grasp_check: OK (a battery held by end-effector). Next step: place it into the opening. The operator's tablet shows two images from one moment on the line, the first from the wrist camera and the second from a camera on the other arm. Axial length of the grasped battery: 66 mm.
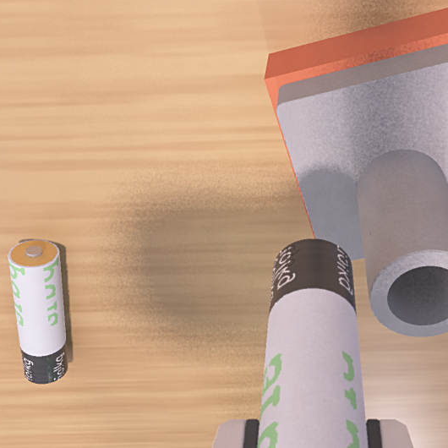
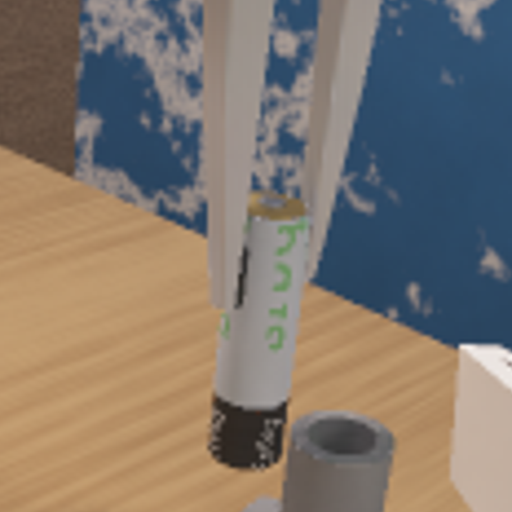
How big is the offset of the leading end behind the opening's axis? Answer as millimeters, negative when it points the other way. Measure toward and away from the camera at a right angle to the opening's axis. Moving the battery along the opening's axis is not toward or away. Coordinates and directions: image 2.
-16
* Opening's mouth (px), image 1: [426, 296]
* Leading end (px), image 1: [312, 269]
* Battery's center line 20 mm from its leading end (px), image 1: [312, 330]
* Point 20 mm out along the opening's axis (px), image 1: [440, 358]
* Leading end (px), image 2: [244, 451]
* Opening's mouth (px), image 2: [343, 435]
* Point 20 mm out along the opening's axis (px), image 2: [353, 367]
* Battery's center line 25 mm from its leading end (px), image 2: [254, 362]
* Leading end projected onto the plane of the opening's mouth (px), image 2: [244, 455]
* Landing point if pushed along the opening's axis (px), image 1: [312, 266]
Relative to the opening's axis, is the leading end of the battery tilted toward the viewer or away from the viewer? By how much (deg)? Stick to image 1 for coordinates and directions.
0 degrees
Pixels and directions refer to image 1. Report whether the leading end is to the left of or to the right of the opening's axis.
Left
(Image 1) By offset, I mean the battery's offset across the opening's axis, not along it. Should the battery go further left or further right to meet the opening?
right
